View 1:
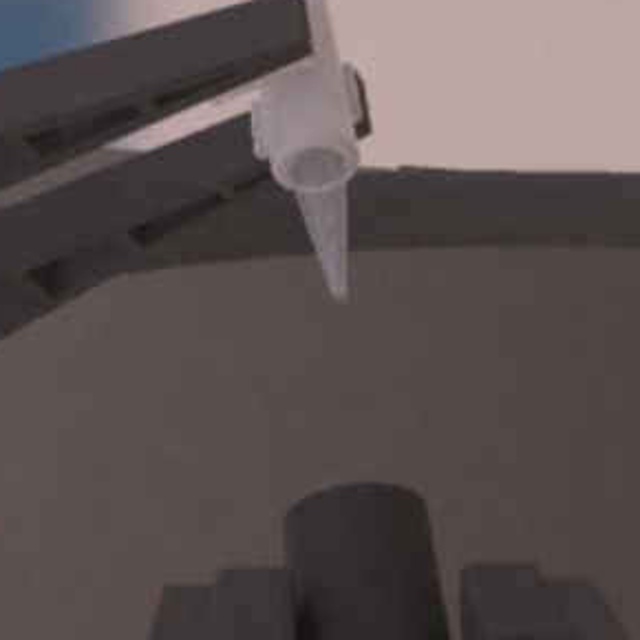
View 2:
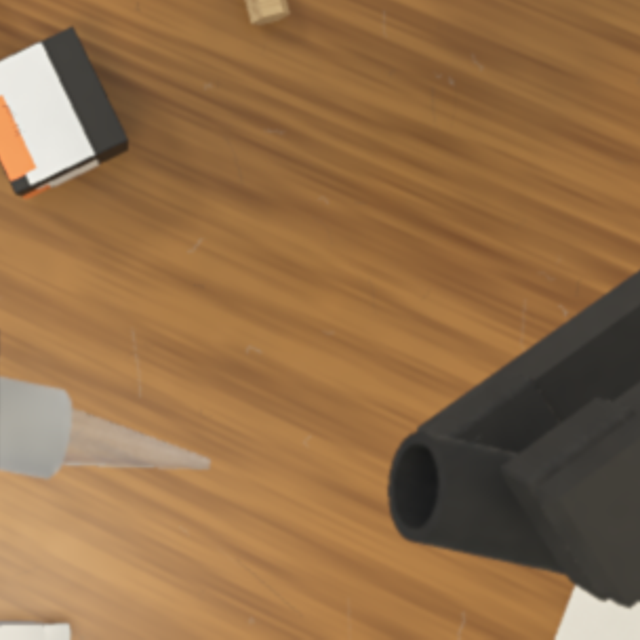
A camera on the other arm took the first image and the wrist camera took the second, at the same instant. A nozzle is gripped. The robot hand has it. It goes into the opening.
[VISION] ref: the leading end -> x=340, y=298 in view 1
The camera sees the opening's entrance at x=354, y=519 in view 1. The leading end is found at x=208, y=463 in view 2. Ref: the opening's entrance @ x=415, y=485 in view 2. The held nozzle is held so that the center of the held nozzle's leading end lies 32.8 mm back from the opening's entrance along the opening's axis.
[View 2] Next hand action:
Move the nozzle 3.4 mm up in the image and 2.9 mm toward the camera. Then slide it straight in.
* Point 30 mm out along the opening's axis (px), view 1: x=325, y=299
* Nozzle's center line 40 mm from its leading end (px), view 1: x=302, y=87
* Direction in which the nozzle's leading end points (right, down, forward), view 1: [0.12, 0.70, -0.70]
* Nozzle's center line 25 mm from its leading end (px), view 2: x=51, y=432
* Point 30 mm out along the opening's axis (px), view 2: x=235, y=445
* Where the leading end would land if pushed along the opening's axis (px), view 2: x=403, y=506
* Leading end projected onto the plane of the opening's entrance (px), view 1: x=374, y=533
